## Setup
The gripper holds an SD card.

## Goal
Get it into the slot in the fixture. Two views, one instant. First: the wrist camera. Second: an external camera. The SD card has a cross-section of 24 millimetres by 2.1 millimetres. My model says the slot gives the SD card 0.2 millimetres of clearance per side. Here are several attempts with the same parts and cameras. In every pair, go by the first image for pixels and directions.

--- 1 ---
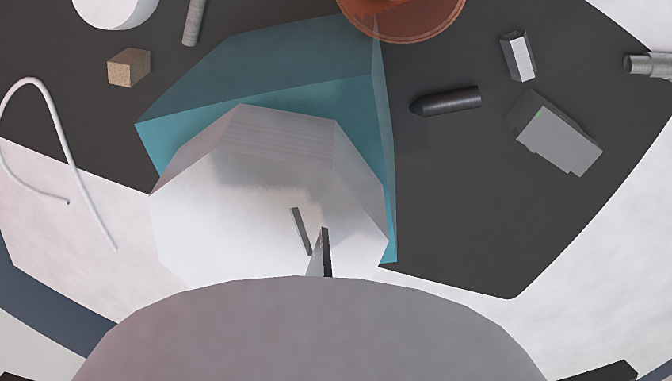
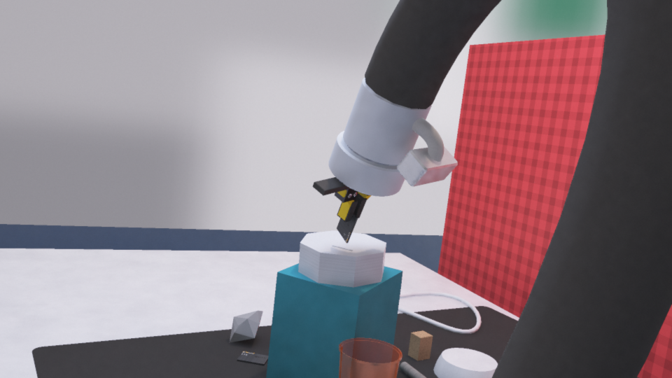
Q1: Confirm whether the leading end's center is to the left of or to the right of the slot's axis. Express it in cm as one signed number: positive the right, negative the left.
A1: 0.44

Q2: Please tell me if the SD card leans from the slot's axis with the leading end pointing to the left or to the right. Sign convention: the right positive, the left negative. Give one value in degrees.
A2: -1.7

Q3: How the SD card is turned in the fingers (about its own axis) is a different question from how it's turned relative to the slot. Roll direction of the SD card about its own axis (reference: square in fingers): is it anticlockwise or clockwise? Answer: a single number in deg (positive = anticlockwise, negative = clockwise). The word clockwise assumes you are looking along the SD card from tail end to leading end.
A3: -18.6

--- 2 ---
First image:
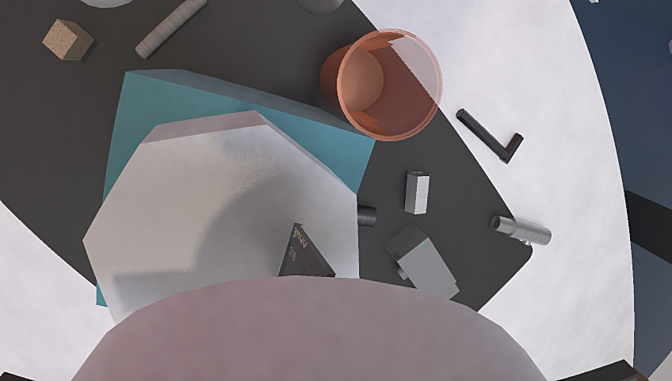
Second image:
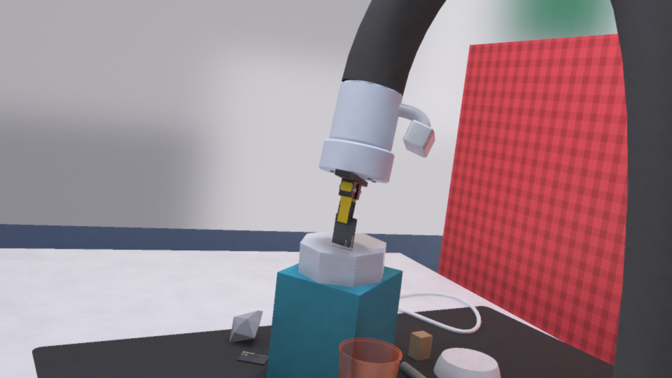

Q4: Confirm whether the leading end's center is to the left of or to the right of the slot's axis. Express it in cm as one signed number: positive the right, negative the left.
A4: 0.00

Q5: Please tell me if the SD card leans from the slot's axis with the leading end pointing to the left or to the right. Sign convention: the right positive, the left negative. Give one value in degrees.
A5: -2.9

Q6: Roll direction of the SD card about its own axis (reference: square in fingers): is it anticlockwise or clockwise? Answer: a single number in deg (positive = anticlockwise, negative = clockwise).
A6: -16.7
